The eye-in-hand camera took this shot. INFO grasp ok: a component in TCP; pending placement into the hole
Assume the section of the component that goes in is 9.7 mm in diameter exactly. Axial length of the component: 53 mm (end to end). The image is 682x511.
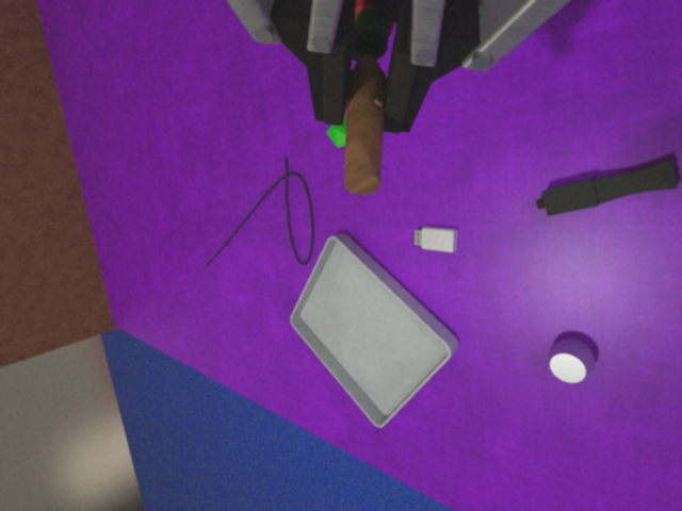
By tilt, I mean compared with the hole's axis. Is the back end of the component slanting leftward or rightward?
It slants rightward.
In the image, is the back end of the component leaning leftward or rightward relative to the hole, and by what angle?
Rightward, 3.6°
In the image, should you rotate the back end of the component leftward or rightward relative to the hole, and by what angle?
Leftward, 3.6°
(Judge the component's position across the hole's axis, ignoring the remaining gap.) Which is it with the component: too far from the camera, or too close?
Too far from the camera, 3.1 mm.
